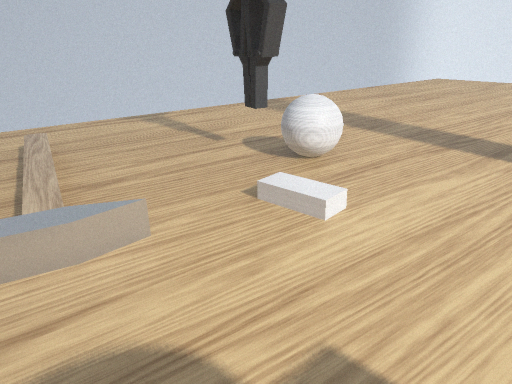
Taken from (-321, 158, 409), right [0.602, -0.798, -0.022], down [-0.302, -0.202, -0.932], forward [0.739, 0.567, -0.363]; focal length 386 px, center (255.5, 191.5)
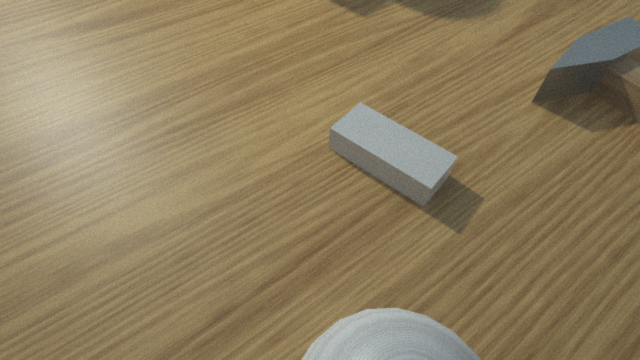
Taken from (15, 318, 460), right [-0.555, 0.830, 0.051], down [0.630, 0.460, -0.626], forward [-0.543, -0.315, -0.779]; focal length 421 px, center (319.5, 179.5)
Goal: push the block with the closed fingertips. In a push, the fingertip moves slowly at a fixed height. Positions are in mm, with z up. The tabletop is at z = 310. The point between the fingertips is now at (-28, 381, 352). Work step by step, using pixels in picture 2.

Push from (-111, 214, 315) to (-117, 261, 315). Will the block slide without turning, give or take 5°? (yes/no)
Center of mass: (390, 151)
Path: (272, 107) to (358, 140)
The line of the push goes through the center of mass.
That leaves almost no lever to turn it.
Answer: yes
